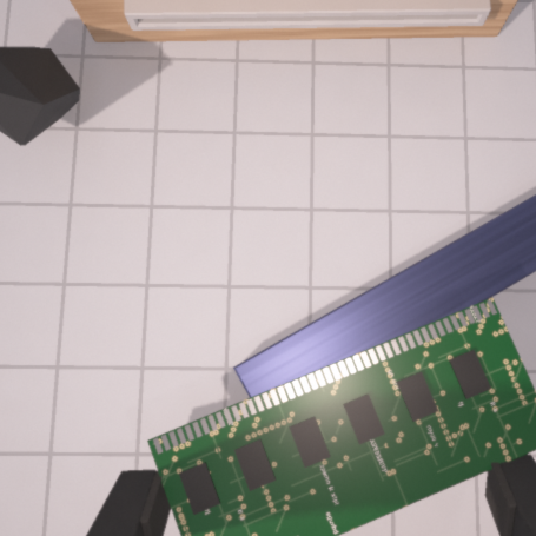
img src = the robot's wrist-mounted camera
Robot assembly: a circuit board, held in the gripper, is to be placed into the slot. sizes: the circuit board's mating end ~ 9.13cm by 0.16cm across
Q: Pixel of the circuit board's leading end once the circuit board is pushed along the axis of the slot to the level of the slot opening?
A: (310, 21)

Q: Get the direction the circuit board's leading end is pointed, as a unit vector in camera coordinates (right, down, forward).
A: [-0.38, -0.91, 0.15]

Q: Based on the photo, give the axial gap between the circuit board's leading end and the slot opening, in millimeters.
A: 92.8

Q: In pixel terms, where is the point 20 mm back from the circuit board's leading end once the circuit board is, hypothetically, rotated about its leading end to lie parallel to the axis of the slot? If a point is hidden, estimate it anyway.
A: (326, 451)

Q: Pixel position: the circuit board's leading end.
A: (323, 367)

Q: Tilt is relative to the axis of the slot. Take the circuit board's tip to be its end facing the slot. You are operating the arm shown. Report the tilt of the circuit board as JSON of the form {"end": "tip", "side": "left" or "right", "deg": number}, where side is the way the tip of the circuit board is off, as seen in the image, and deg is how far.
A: {"end": "tip", "side": "left", "deg": 20}

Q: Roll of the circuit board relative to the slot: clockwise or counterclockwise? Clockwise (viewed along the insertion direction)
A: counterclockwise

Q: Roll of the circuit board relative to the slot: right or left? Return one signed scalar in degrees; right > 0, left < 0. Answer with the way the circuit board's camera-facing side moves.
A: -2

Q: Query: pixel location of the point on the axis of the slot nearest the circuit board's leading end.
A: (323, 367)

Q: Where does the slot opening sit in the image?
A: (310, 20)
